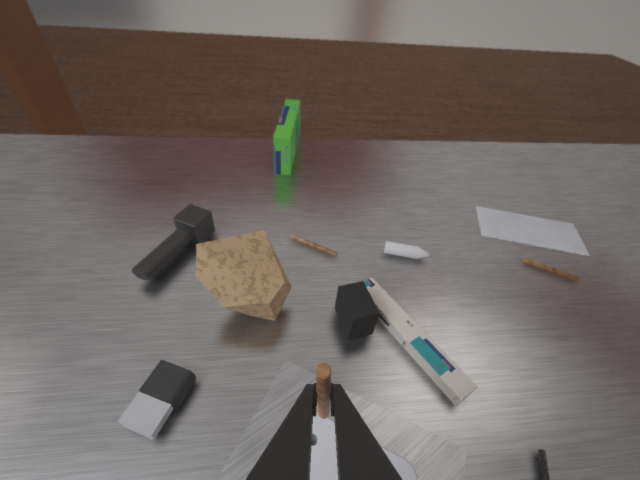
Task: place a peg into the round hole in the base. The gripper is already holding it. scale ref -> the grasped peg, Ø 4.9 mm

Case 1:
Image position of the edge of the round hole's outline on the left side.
x=307, y=439

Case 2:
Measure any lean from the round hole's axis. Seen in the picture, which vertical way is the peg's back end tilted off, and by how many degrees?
Down, 4°

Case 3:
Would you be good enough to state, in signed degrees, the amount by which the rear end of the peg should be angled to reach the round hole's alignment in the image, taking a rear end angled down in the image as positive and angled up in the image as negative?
-4°

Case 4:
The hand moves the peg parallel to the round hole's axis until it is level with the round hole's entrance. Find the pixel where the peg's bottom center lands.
x=317, y=441

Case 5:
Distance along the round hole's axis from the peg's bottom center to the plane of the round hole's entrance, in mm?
Hard to tell when looking along the axis: probably 33 to 53 mm. A look from the side would help.

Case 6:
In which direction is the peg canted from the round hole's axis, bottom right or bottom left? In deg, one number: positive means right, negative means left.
+4

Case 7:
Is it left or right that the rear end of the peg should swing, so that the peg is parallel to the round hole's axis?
Right

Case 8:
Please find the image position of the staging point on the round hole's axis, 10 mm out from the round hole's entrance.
x=313, y=433

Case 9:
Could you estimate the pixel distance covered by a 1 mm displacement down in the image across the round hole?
2.2

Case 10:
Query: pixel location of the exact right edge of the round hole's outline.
x=317, y=439

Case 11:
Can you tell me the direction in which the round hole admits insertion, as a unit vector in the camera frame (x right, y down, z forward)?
[-0.07, 0.71, 0.70]

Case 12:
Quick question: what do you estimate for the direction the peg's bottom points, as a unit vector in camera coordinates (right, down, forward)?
[0.01, 0.67, 0.74]

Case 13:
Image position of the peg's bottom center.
x=323, y=412

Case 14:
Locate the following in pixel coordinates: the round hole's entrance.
x=312, y=439

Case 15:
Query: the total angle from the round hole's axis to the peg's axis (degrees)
6°
